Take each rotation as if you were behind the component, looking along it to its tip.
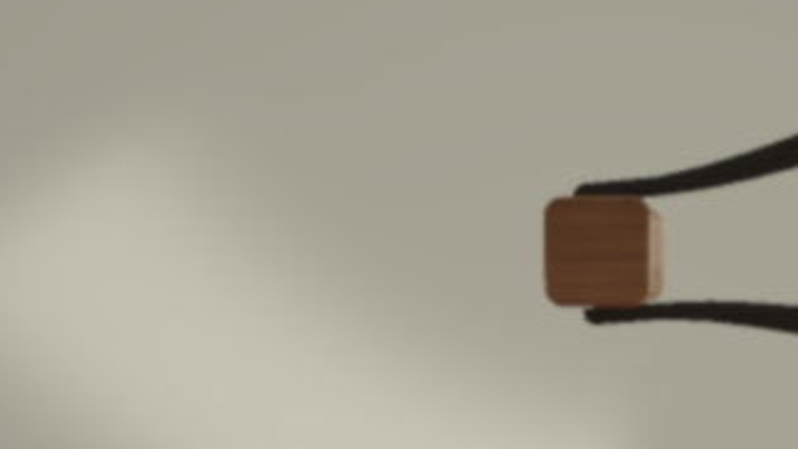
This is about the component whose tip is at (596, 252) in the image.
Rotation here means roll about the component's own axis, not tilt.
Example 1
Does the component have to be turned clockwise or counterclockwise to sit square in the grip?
Clockwise
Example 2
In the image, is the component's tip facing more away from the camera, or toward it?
Toward
